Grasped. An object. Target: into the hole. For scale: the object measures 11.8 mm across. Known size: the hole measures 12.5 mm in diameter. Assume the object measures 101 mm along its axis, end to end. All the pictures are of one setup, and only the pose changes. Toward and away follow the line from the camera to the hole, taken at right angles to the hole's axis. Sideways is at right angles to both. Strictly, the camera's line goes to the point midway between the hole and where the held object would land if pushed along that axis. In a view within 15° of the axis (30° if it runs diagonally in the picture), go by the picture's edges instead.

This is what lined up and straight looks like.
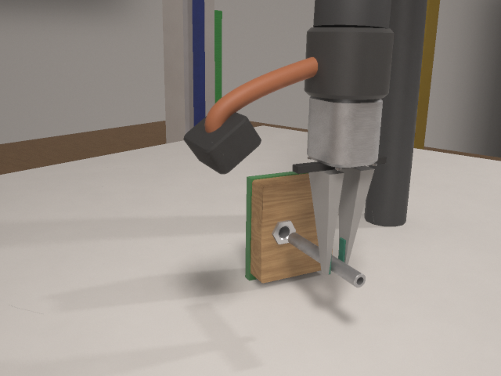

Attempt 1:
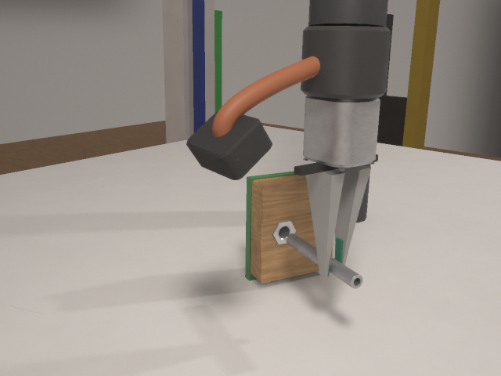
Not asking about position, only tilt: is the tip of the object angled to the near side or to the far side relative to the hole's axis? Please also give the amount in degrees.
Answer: 1° to the far side
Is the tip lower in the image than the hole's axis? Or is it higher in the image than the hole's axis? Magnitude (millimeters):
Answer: 1.7 mm lower
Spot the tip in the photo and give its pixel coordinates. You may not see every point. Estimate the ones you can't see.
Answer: [291, 239]
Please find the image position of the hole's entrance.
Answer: [284, 232]
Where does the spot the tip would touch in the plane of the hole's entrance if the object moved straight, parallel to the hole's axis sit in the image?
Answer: [282, 233]
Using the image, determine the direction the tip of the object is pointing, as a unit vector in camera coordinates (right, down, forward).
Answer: [-0.45, -0.25, 0.86]

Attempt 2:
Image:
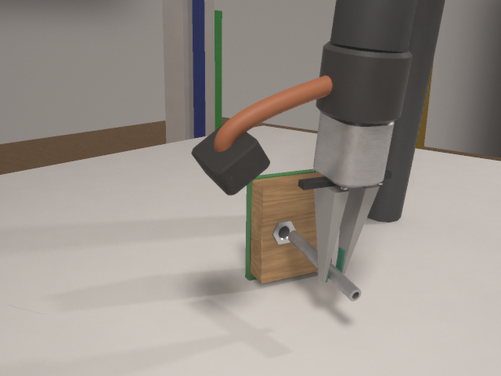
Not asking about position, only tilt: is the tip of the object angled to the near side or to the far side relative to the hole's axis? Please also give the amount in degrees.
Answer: 5° to the near side
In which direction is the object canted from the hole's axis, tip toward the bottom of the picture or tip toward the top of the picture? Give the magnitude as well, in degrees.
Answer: 8° up
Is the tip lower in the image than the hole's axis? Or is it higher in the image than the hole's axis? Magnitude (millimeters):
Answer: 1.9 mm higher
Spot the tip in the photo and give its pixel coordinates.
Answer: [292, 235]
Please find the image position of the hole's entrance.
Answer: [284, 232]
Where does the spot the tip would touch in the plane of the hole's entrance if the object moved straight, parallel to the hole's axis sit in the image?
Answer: [287, 232]
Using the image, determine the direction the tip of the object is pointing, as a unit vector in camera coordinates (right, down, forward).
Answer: [-0.45, -0.41, 0.80]

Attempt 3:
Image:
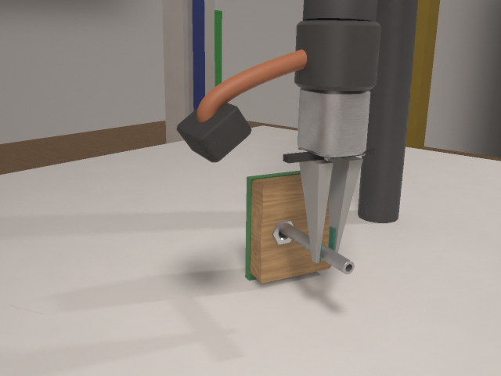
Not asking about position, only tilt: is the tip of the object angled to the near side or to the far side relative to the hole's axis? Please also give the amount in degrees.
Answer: 0°
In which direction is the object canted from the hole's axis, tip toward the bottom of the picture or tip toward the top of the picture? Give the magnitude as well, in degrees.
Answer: 0°
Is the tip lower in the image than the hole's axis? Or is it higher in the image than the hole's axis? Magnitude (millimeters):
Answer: 4.0 mm higher
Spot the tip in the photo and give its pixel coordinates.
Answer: [285, 228]
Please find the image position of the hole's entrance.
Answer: [284, 232]
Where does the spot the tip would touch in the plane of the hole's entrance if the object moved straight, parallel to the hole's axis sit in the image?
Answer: [285, 228]
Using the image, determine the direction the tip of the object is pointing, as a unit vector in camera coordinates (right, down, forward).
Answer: [-0.46, -0.26, 0.85]

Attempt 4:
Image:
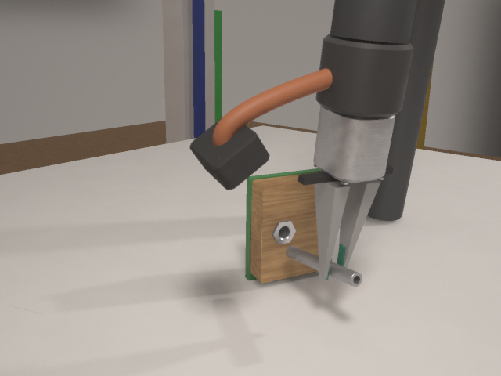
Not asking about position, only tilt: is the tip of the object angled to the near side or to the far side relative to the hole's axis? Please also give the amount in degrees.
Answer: 5° to the far side
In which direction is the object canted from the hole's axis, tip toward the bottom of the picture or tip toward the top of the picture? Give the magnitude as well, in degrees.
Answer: 6° down
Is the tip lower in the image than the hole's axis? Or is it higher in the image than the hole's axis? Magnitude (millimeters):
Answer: 12.1 mm lower
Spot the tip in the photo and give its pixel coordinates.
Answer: [290, 251]
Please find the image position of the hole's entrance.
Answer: [284, 232]
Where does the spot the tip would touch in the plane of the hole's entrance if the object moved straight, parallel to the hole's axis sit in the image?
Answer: [284, 247]
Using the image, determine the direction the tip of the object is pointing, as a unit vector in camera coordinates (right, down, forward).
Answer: [-0.46, -0.12, 0.88]

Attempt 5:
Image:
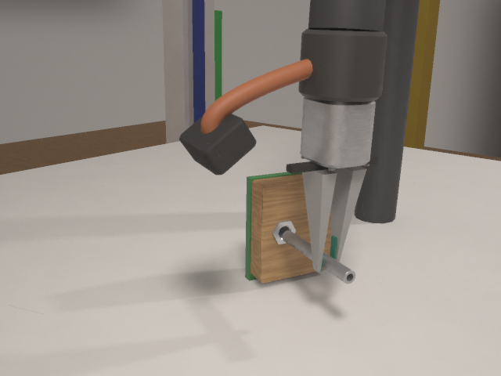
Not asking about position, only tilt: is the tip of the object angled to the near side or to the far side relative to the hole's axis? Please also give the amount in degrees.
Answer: 1° to the far side
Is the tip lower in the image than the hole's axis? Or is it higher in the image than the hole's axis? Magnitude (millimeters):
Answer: 1.4 mm lower
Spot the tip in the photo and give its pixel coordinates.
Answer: [287, 236]
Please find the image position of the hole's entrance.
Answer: [284, 232]
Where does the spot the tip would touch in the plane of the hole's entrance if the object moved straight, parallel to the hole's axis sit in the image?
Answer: [284, 234]
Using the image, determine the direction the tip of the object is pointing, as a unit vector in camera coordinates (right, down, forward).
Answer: [-0.44, -0.25, 0.86]

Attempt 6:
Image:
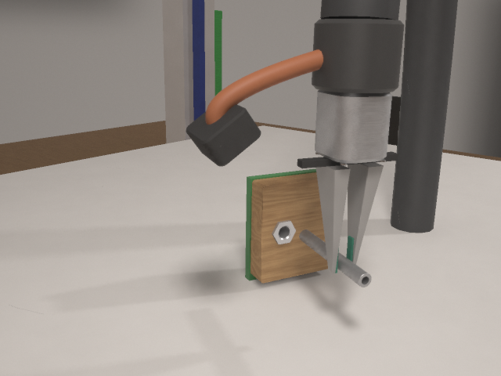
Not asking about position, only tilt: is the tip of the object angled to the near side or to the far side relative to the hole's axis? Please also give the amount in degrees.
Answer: 5° to the far side
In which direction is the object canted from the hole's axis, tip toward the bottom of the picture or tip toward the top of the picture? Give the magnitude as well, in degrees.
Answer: 3° up
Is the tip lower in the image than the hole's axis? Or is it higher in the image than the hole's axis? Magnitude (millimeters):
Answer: 8.0 mm higher
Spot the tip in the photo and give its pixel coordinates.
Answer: [304, 235]
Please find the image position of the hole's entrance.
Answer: [284, 232]
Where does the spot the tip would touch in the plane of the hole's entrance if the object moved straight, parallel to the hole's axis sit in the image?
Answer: [290, 226]
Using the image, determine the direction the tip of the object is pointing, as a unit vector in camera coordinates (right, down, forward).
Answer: [-0.37, -0.26, 0.89]

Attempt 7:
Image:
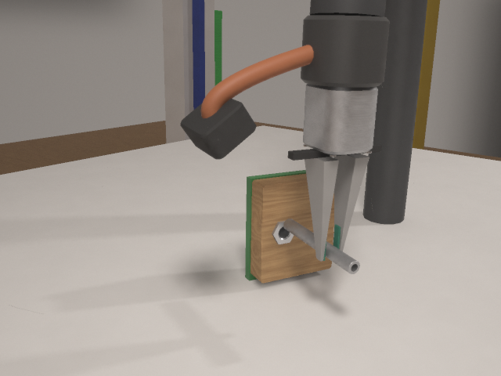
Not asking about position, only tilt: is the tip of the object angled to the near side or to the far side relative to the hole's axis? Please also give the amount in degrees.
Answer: 2° to the near side
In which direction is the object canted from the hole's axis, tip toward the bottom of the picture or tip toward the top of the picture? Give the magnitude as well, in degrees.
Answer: 2° up
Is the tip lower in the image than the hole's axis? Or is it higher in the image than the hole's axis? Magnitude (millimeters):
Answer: 9.2 mm higher
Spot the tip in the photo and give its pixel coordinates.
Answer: [288, 224]
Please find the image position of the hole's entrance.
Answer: [284, 232]
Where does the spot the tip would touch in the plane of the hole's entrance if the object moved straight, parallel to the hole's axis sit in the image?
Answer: [285, 222]
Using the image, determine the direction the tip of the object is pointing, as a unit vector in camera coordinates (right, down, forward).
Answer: [-0.46, -0.29, 0.84]
